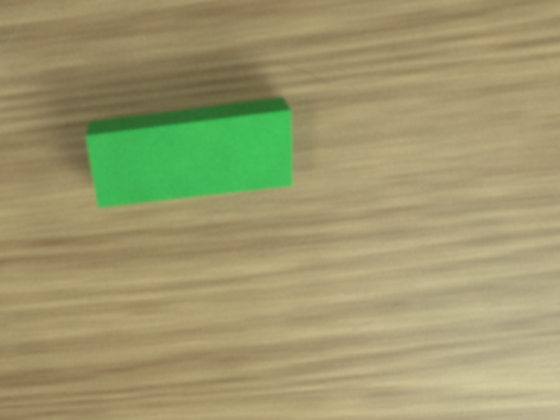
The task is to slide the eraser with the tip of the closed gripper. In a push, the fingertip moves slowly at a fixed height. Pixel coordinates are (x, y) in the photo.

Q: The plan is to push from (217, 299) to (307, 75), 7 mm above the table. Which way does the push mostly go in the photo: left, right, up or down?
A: up

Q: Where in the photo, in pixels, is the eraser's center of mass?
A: (189, 153)

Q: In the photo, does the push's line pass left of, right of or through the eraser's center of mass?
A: Right of it

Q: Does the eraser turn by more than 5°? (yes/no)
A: yes
